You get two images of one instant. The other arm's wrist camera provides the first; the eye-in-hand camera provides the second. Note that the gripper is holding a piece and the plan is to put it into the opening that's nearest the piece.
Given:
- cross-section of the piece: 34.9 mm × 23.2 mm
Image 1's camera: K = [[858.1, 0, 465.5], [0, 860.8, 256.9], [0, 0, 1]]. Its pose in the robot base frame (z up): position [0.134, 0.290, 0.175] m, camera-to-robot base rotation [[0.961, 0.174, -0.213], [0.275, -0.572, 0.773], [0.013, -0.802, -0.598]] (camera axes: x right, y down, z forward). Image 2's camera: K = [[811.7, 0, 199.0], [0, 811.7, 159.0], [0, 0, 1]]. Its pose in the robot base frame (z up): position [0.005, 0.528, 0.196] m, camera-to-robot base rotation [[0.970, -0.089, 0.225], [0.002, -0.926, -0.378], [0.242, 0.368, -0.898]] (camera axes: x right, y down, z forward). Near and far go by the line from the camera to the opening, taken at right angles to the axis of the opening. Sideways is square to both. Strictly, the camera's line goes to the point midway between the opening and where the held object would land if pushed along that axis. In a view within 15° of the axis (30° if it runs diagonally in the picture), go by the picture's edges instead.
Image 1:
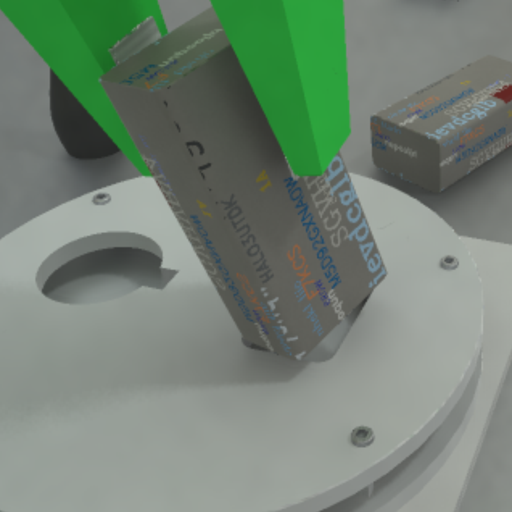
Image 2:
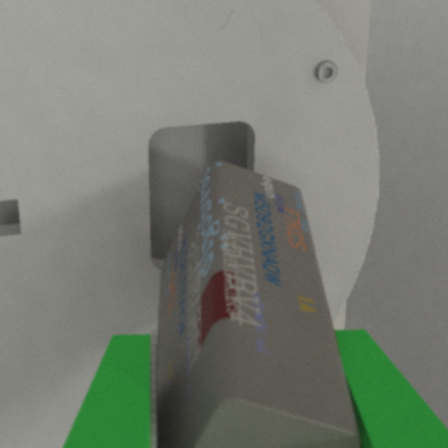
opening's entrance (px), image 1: (312, 309)
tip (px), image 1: (316, 304)
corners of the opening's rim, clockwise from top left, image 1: (298, 260), (381, 276), (328, 365), (235, 345)
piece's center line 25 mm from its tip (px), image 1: (279, 226)
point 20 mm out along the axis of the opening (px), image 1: (304, 248)
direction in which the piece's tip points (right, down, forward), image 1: [0.24, 0.76, 0.60]
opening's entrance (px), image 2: (202, 198)
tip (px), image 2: (229, 234)
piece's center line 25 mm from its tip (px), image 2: (234, 301)
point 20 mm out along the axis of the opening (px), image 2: (225, 236)
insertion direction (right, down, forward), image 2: [-0.24, -0.37, 0.90]
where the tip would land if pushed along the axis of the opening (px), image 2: (220, 219)
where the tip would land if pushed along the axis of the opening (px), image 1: (318, 327)

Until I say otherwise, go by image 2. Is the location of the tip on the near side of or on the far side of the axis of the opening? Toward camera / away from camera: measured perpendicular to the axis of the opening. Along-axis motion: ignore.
far side

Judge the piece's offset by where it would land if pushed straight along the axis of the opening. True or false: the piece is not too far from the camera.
False

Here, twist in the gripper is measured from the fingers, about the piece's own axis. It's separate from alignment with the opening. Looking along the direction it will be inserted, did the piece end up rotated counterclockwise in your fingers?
No

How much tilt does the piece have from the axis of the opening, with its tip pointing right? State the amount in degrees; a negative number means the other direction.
15

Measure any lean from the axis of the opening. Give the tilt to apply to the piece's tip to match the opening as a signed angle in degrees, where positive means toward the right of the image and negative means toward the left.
-15°

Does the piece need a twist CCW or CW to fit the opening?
It needs a 21° twist CCW.

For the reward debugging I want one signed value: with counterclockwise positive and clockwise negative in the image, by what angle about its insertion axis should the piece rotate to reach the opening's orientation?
21°

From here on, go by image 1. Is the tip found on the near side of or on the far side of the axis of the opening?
near side

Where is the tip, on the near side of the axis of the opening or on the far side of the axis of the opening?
near side
